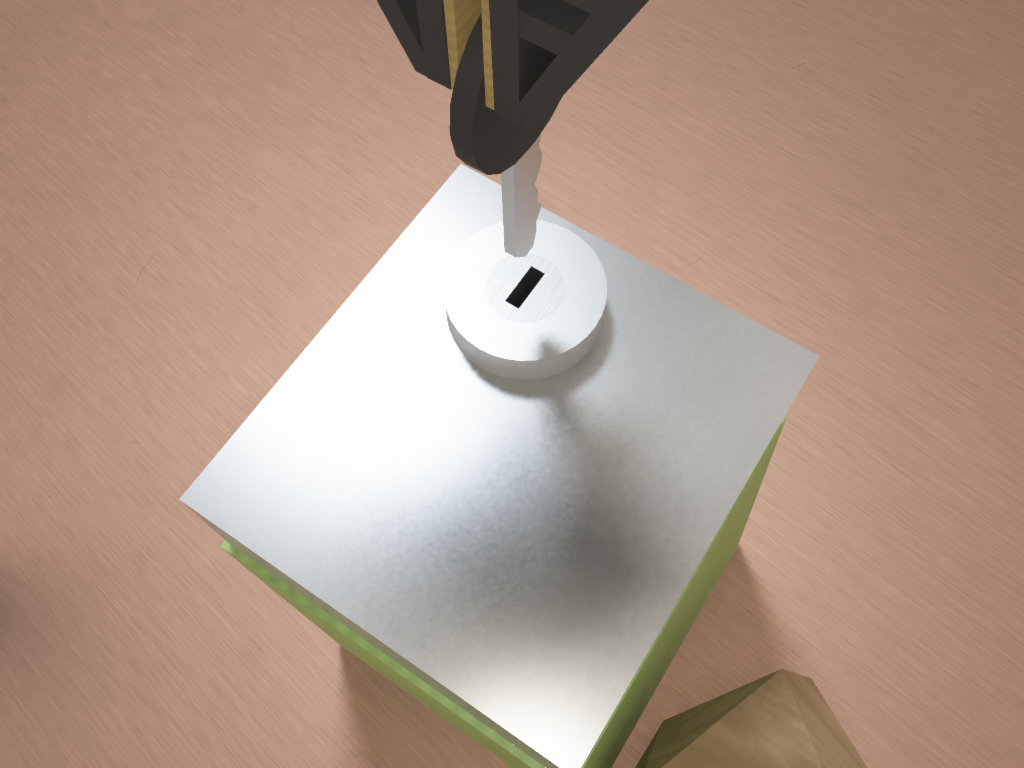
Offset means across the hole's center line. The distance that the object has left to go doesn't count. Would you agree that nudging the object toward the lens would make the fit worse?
Yes
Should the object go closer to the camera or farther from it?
Farther
